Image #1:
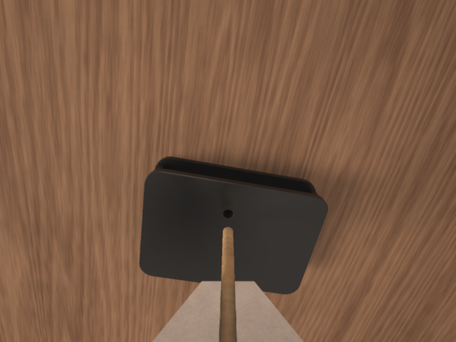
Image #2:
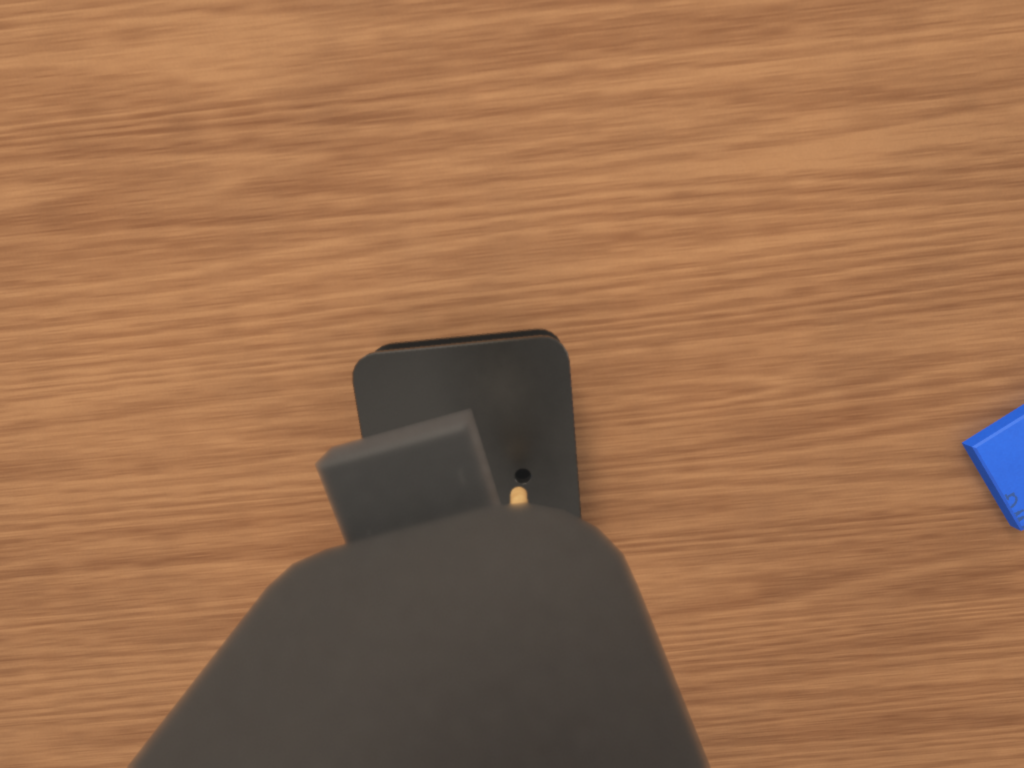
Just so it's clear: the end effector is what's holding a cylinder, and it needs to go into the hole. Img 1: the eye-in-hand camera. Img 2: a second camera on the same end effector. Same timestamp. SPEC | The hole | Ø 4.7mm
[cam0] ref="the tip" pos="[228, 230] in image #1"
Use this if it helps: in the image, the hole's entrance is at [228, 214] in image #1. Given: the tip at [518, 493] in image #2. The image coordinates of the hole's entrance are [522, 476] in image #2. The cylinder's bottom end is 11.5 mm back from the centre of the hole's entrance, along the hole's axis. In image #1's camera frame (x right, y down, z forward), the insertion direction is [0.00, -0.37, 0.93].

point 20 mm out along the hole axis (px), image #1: [228, 240]
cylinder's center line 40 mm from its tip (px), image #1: [228, 313]
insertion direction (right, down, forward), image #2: [0.00, -0.21, 0.98]
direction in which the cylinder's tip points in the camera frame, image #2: [0.00, -0.21, 0.98]
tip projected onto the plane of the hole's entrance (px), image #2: [518, 477]
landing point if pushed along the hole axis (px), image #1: [228, 216]

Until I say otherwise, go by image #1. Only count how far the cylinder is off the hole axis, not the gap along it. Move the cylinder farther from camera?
No

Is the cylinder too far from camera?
Yes
